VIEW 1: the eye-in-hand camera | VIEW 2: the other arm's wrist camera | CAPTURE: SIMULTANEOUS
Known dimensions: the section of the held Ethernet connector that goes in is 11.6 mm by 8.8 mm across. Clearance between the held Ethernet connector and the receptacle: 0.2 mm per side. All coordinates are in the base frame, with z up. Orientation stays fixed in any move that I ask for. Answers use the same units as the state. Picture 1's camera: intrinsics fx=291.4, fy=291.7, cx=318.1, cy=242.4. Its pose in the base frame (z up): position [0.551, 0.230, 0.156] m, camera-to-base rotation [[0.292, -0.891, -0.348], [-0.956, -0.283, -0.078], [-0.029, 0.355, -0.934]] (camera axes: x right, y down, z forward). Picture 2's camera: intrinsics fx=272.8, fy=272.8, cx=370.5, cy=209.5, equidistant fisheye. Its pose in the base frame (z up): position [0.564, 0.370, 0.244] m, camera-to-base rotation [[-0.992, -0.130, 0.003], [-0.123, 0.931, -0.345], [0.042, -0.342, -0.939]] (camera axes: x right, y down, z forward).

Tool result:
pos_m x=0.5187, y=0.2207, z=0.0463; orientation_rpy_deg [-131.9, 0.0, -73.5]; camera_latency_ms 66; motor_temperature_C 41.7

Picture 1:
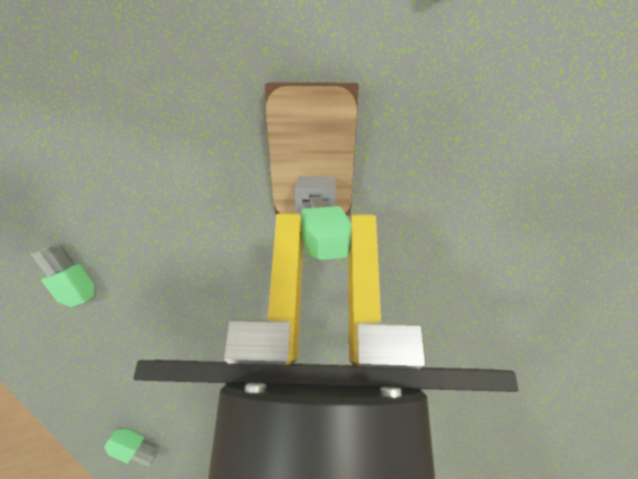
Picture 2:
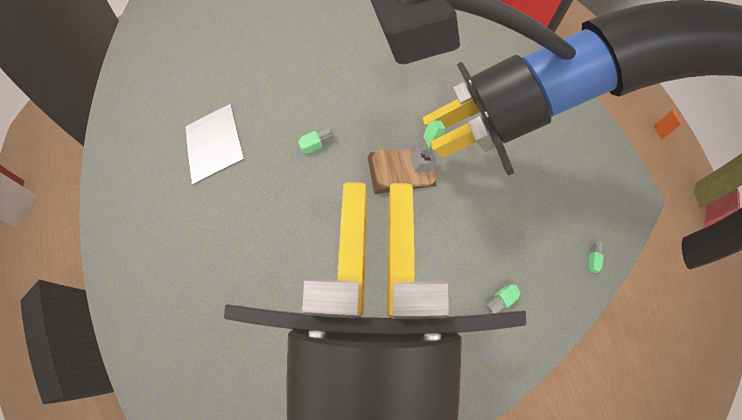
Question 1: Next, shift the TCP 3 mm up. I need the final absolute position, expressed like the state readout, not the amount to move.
x=0.5187, y=0.2207, z=0.0493
